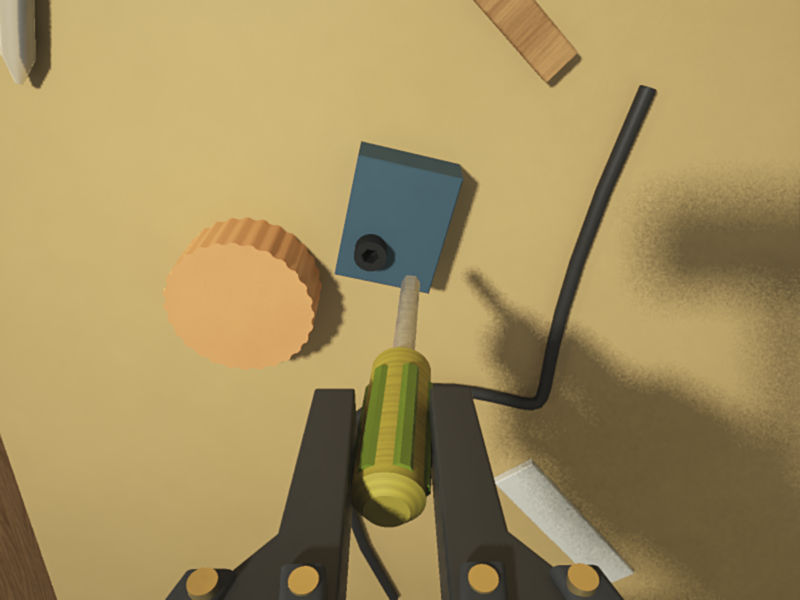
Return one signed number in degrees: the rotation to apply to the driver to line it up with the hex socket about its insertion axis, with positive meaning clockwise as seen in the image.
13
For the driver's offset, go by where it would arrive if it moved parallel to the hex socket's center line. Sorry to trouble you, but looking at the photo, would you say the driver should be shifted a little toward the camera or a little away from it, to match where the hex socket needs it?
away
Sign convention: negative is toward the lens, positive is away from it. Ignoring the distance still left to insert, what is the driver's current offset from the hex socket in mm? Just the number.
-8.3
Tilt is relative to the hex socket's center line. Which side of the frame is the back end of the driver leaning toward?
Left
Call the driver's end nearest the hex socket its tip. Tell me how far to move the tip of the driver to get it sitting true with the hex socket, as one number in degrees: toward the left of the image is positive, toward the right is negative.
4°
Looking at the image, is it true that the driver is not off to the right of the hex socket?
No
